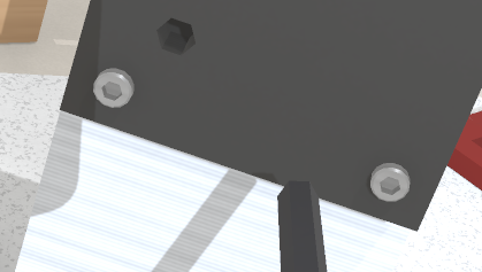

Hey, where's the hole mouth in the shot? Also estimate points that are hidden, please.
(176, 36)
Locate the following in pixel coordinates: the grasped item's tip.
(297, 195)
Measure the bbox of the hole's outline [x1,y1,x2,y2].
[157, 18, 195, 54]
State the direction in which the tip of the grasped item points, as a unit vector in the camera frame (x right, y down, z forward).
[-0.03, -0.34, 0.94]
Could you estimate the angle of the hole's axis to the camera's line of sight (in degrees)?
26°
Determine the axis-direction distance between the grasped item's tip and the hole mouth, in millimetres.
11 mm
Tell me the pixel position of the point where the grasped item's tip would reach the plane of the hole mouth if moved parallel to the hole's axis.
(306, 145)
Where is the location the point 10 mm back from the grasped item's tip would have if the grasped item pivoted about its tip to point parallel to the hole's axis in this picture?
(288, 248)
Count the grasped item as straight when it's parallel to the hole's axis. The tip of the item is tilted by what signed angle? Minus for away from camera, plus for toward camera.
-3°
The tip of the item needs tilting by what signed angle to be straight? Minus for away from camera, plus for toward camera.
+3°
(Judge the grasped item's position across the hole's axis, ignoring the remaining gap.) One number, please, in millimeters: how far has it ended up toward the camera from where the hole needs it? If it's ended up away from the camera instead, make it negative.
-8 mm
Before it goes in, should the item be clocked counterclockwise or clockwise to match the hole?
clockwise
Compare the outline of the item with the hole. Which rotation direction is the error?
Counterclockwise
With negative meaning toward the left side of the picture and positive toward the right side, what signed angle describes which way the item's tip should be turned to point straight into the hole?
+7°
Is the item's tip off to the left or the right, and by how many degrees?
The left, 7°
